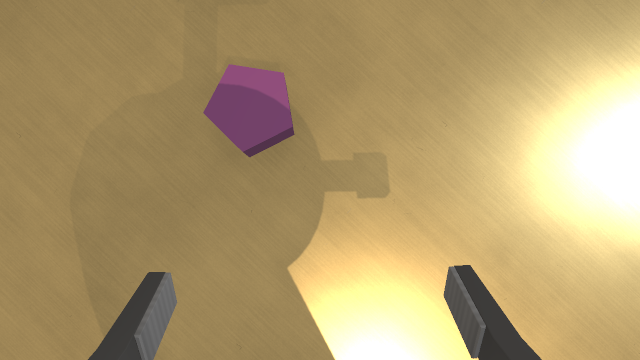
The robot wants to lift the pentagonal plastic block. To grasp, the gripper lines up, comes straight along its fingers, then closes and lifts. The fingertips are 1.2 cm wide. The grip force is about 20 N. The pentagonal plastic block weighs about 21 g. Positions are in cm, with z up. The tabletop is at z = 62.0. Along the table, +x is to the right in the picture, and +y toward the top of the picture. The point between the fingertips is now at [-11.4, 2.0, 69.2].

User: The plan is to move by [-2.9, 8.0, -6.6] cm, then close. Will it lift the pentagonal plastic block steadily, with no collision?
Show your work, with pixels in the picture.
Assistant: Open fingertips: [165, 94] and [337, 92]
Their height above the table: 0.6 cm
Way in: clear.
The fingers overlap it by 2.0 cm from their tips.
Width at the pads: 3.9 cm
Once gripped, the pads press on it about 5° from head-on.
Weight: about 21 g
Center of mass: [253, 110]
The pads can hold that.
Answer: Yes

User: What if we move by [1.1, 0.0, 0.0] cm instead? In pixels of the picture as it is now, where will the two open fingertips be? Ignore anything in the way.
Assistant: [209, 286] and [478, 280]

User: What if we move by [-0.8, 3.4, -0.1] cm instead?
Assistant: [152, 178] and [418, 174]

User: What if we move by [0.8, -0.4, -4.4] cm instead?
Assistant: [230, 275] and [428, 270]

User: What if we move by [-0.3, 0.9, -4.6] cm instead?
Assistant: [206, 243] and [402, 239]
